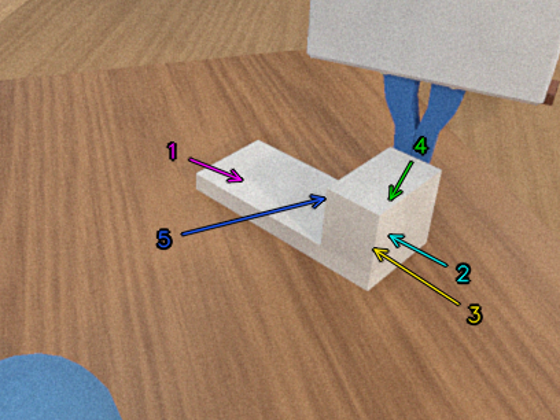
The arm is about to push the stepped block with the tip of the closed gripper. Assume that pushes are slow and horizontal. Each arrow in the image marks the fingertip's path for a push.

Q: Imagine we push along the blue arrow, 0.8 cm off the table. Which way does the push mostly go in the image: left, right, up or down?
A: right

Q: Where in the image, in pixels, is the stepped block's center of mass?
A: (337, 207)

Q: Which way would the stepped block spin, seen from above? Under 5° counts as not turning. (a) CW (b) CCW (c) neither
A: a
